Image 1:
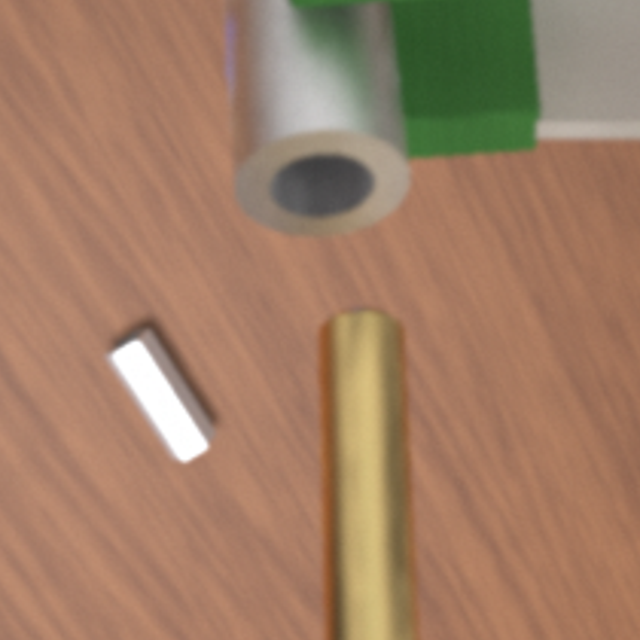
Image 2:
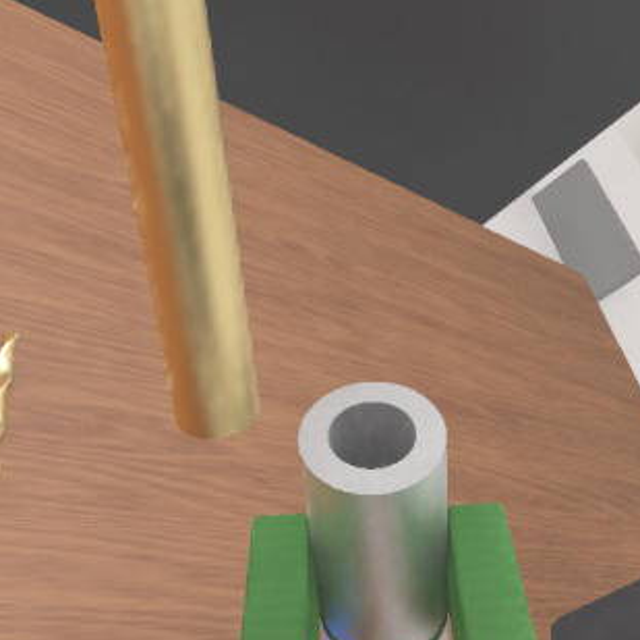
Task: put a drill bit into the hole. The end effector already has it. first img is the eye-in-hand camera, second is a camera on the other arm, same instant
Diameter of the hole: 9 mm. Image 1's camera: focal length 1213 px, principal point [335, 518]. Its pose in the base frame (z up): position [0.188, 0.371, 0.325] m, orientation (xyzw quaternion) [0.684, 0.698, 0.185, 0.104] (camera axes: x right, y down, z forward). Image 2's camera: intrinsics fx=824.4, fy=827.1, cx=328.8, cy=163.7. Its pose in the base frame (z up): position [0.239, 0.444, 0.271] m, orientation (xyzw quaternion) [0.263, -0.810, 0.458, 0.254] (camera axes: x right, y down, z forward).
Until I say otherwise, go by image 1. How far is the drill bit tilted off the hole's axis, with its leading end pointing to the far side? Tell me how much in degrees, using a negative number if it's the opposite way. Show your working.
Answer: If it were straight, the drill bit would be seen about 61° from end-on
It's seen about 61° from end-on
Its back end leans 61 - 61 = 0°
Answer: 0
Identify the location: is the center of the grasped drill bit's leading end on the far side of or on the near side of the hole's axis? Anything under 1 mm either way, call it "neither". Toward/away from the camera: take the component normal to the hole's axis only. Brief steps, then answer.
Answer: Image 1: leading end at [361, 325], hole at [322, 186]
Image 2: leading end at [218, 415], hole at [372, 433]
Let g be the gap along the axis, d the offset away from image 1's camera, and s the offset to the right in image 1
s ≈ 2.4 mm
In image 1 it looks 13.0 mm out along the axis: 0.81 g + 0.58 d - 0.01 s = 13.0
In image 2 it looks -14.8 mm across the axis (right is positive): -1.0 d - 0.04 s = -14.8
Solving: g = 5.6 mm, d = 14.7 mm
Answer: far side
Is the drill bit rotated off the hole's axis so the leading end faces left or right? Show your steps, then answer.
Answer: Leading end at [361, 325]
20 mm back along its center line: [367, 522]
If it were straight, that would be at [379, 521]
The difference has a component of 11.8 px left
At about 11.17 px/mm, that's 11.8 / 11.17 = 1.1 mm
Its back end leans asin(1.1 / 20) = 3° that way, so its leading end points right
Answer: right
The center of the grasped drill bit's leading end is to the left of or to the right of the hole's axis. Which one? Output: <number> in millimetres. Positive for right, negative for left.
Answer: 2.4
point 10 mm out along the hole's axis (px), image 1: [331, 288]
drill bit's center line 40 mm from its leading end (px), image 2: [152, 10]
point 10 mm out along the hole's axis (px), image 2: [366, 357]
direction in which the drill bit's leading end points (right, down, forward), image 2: [0.07, 0.91, 0.42]
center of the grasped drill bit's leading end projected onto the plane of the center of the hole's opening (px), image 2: [226, 456]
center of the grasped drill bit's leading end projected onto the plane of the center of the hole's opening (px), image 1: [356, 275]
